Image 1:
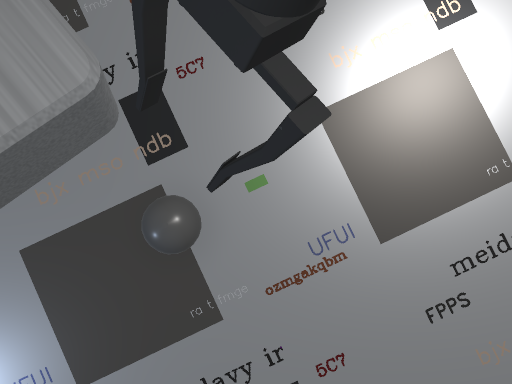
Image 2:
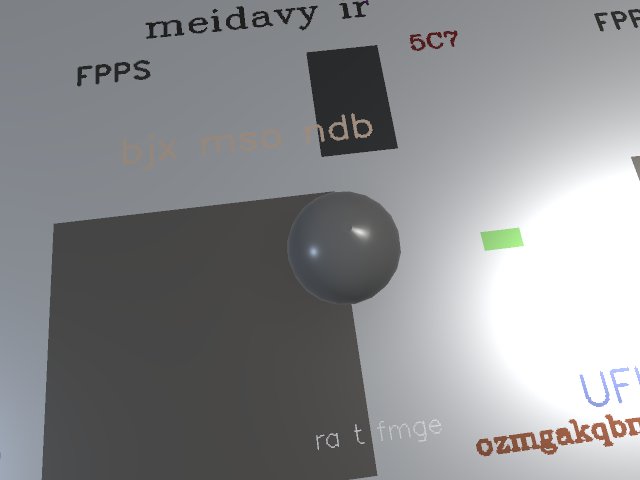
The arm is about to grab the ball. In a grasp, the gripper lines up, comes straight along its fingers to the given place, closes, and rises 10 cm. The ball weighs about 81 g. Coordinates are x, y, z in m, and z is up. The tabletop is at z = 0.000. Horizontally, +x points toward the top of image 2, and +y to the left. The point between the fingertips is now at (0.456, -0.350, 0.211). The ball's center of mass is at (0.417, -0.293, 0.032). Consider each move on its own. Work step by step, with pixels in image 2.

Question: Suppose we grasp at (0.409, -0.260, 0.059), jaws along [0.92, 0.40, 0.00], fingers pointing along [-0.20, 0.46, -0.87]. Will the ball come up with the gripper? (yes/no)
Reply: Open fingertips: (258, 192) and (306, 302)
Their height above the table: 0.059 m
Way in: clear.
Between the pads: nothing. They close 0.005 m to the side of it.
Answer: no

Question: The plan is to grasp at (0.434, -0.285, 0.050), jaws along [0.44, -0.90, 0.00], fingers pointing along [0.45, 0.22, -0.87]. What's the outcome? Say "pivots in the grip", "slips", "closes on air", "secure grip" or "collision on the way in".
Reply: Open fingertips: (275, 231) and (381, 183)
Their height above the table: 0.050 m
Way in: clear.
The fingers overlap it by 0.020 m from their tips.
They meet a corner or a slope.
That's too steep for friction to hold.
Answer: slips
